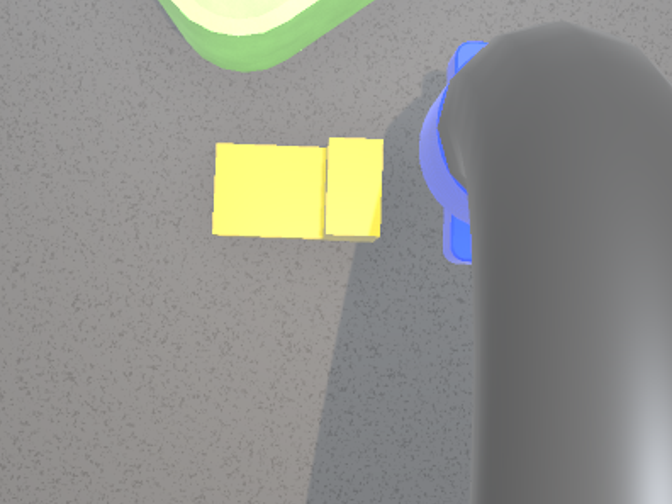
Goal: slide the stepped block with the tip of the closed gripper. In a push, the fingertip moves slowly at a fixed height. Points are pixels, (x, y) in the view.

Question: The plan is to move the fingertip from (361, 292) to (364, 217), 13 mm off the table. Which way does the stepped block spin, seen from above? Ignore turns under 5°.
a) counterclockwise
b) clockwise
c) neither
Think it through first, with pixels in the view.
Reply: In the view, it goes mostly up.
The center of mass is at (321, 191).
The push's line passes right of the center of mass.
Pushing up, right of the center of mass, turns it counterclockwise.
Answer: a
